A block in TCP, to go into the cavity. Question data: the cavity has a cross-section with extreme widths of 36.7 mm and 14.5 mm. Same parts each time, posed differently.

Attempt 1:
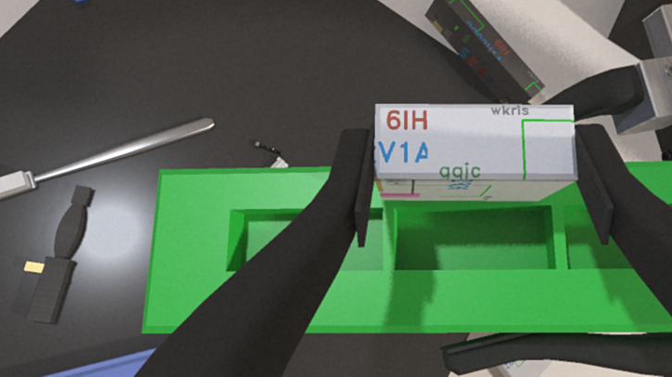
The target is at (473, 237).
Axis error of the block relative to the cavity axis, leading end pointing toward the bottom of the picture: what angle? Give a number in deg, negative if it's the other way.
-1

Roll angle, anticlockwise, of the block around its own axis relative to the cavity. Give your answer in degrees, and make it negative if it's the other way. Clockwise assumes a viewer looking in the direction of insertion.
-1

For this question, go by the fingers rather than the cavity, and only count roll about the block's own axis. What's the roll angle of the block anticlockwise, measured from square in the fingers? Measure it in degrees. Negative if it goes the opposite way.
-1

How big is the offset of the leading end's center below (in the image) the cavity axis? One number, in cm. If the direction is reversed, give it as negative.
-1.51
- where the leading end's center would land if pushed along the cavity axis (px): (458, 173)

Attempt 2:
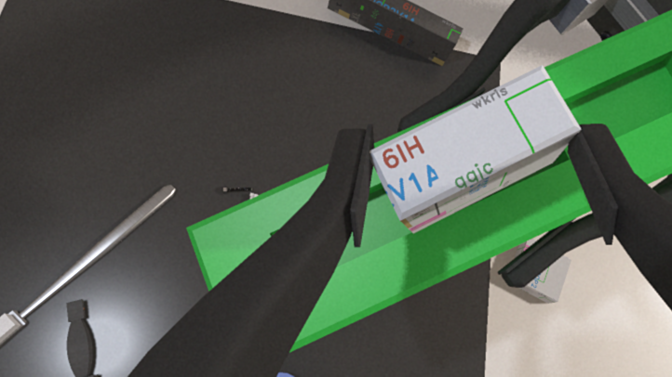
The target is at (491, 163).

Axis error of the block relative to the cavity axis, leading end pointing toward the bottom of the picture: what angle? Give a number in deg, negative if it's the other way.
2

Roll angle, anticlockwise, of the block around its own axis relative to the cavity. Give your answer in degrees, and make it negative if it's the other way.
2

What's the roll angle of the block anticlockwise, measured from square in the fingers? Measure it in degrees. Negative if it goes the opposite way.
26

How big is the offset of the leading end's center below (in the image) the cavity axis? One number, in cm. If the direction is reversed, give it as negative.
0.36
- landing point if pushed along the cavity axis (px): (466, 178)

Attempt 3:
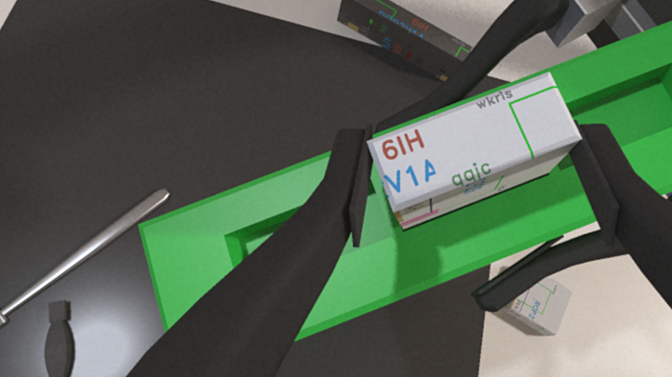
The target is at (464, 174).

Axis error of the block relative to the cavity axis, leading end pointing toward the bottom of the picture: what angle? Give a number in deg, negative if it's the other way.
0

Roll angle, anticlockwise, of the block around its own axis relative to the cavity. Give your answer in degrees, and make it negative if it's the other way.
0

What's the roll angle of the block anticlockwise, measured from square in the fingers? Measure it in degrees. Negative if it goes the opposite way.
21

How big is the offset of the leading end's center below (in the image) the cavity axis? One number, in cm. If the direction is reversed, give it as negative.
-0.01
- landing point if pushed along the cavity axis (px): (464, 174)

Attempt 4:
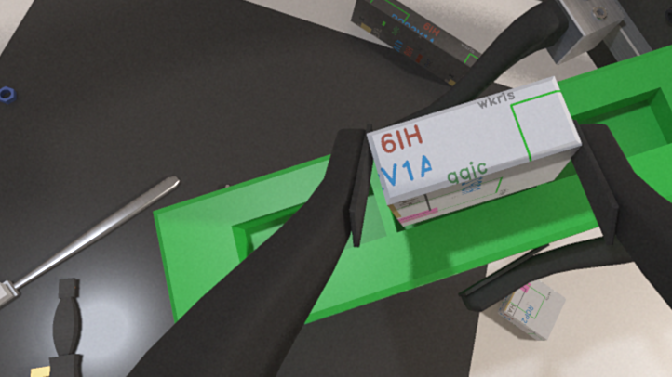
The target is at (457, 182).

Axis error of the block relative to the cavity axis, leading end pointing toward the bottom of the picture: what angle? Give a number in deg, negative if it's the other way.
1

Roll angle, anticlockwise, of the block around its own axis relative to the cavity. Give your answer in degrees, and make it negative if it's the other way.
-1

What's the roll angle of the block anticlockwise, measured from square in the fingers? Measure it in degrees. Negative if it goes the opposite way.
16

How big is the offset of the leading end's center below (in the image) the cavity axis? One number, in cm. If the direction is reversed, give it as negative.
0.03
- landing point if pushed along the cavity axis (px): (466, 183)

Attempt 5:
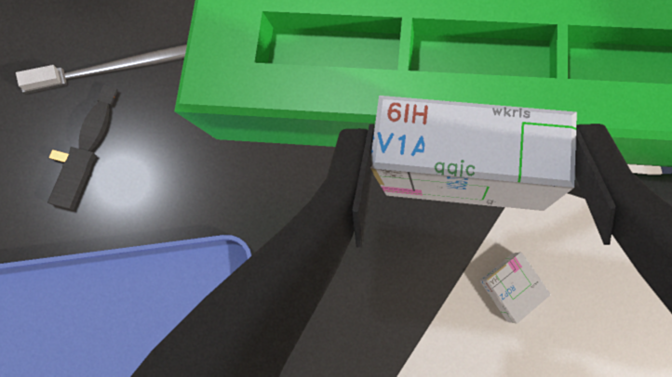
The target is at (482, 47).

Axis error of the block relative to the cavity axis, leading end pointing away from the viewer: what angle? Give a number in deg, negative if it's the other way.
0

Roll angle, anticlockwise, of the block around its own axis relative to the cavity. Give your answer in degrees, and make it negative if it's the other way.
-2

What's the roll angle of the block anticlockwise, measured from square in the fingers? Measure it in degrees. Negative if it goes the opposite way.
-7

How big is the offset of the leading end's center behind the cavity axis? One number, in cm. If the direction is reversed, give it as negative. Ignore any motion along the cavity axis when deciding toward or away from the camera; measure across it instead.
-3.28
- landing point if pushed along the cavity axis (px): (466, 175)

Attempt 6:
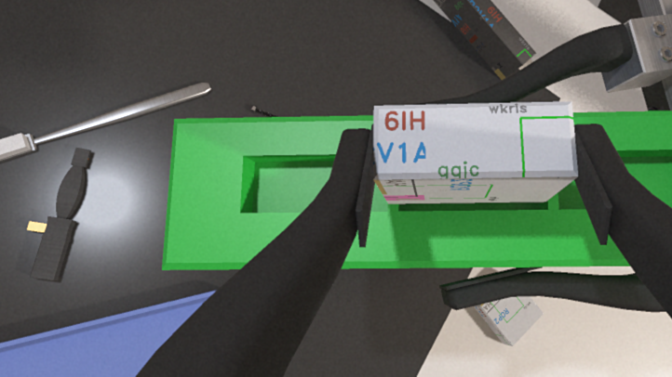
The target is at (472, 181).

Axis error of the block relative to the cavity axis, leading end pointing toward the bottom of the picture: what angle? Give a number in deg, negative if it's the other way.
3

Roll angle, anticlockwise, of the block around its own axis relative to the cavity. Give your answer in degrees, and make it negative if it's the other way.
0

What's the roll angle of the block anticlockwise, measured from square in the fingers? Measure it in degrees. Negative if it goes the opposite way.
0

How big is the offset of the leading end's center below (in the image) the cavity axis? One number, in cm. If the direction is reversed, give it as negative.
-0.07
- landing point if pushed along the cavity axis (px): (463, 178)

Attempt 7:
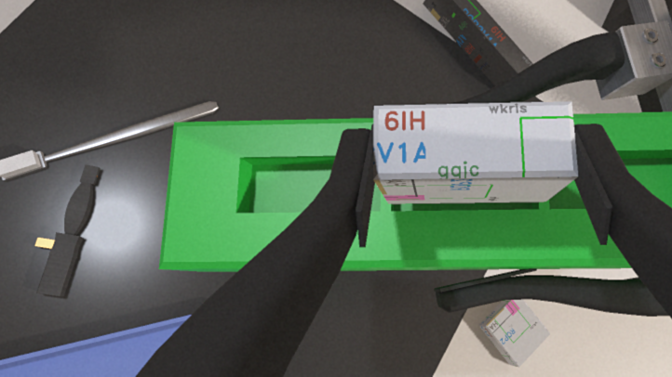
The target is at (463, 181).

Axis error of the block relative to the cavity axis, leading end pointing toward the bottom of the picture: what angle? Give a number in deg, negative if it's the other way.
0

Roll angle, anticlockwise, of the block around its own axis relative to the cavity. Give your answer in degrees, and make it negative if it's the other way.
0

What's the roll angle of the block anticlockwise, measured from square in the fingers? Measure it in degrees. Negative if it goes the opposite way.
0

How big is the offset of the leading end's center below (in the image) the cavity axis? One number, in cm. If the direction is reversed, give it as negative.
0.00
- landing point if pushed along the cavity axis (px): (463, 181)

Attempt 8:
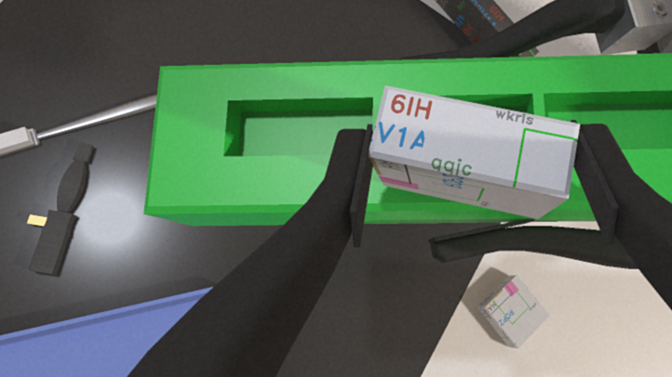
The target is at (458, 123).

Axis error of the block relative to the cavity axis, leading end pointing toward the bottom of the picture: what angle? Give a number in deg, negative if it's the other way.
0

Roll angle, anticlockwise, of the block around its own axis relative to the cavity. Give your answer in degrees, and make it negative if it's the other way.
-13

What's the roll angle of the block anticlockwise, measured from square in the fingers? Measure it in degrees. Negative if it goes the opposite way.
-13

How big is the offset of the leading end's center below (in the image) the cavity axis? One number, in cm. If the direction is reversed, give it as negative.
1.28
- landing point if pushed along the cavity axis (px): (465, 175)
